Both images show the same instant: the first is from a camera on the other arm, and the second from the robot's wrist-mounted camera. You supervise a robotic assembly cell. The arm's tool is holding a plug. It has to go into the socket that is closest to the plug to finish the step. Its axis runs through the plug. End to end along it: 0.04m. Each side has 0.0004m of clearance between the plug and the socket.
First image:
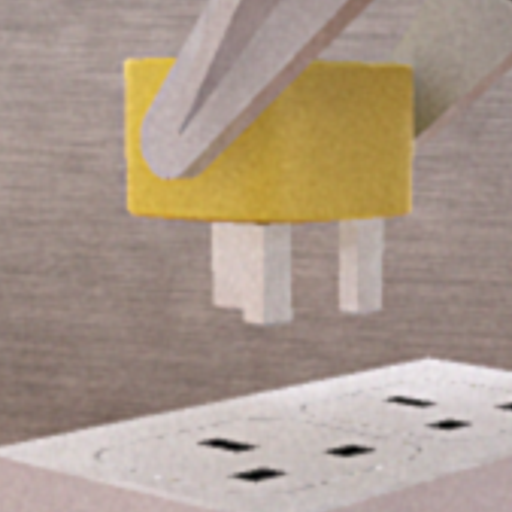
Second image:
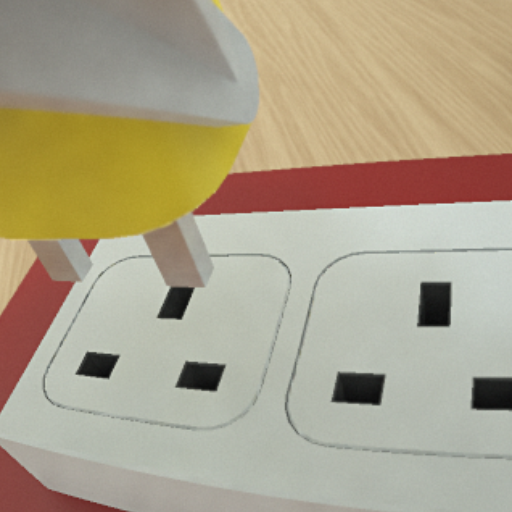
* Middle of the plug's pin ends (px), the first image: (272, 312)
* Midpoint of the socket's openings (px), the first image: (261, 452)
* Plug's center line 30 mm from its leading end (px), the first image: (271, 124)
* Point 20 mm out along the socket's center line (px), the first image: (262, 329)
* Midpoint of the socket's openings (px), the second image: (164, 329)
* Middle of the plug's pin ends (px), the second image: (151, 235)
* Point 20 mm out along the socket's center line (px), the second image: (122, 256)
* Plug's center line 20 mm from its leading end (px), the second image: (103, 136)
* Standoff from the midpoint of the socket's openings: 21.9 mm
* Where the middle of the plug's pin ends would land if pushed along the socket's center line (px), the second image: (194, 319)
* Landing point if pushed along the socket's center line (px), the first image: (270, 444)
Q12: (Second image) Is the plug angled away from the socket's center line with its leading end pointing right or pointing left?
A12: Left
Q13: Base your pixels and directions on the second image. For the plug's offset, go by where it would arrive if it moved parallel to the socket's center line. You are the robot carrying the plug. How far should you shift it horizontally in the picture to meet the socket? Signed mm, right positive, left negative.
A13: -6.0 mm
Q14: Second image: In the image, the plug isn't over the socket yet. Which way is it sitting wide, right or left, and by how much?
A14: Right, 6.0 mm
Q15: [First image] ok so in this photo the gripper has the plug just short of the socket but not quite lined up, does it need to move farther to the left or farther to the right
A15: farther to the left
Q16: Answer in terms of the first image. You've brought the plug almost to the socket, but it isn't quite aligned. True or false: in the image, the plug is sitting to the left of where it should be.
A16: False
